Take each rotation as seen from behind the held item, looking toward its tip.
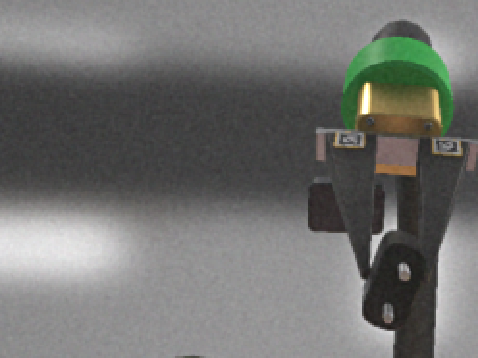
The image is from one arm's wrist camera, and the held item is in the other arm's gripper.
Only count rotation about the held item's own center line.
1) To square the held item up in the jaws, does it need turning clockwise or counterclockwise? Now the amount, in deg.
clockwise, 16°
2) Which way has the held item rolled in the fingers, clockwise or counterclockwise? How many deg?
counterclockwise, 16°
